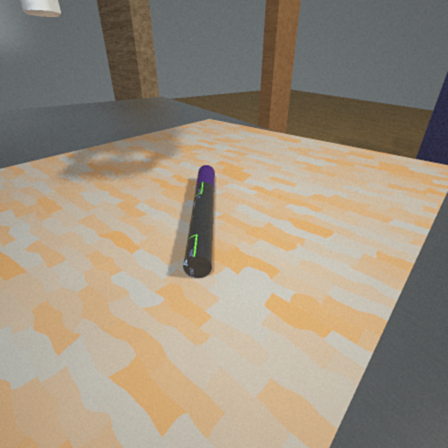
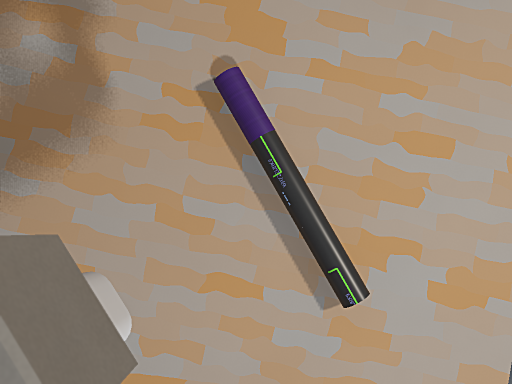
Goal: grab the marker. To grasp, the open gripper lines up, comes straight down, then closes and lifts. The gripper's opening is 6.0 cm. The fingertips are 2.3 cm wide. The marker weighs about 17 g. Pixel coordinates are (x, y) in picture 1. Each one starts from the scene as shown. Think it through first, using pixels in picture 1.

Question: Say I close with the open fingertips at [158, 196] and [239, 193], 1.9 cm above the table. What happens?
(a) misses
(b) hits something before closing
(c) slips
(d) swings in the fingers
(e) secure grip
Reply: Way in: clear.
Between the pads: nothing. They close 0.2 cm short of it.
Answer: a

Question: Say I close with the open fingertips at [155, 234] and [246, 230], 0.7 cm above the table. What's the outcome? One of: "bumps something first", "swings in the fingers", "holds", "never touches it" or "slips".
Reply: Way in: clear.
The fingers overlap it by 0.9 cm from their tips.
Width at the pads: 1.6 cm
Once gripped, the pads press on it about 5° from head-on.
Weight: about 17 g
Center of mass: [203, 207], 3.4 cm horizontally from the middle of where it's gripped
The pads can hold that.
Answer: holds

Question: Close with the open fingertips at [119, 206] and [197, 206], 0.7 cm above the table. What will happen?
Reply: Way in: a finger hits the marker at [203, 190].
Answer: A finger hits the marker on the way in.

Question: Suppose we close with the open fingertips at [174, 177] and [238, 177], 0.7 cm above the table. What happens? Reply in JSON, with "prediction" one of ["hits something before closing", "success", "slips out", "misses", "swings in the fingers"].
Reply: Way in: clear.
The fingers overlap it by 0.9 cm from their tips.
Width at the pads: 1.5 cm
Once gripped, the pads press on it about 5° from head-on.
Weight: about 17 g
Center of mass: [203, 207], 6.1 cm horizontally from the middle of where it's gripped
The pads can hold that.
Answer: {"prediction": "success"}

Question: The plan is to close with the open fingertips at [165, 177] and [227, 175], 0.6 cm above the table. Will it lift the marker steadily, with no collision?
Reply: Way in: clear.
The fingers overlap it by 1.0 cm from their tips.
Width at the pads: 1.5 cm
Once gripped, the pads press on it head-on.
Weight: about 17 g
Center of mass: [203, 207], 6.4 cm horizontally from the middle of where it's gripped
The pads can hold that.
Answer: Yes

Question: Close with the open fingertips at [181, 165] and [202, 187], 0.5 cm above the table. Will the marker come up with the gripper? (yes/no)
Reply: Way in: a finger hits the marker at [205, 176].
Answer: no

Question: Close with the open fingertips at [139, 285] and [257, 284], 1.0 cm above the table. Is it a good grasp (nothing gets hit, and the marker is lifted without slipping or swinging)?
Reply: Way in: clear.
Between the pads: nothing. They close 0.4 cm to the side of it.
Answer: No
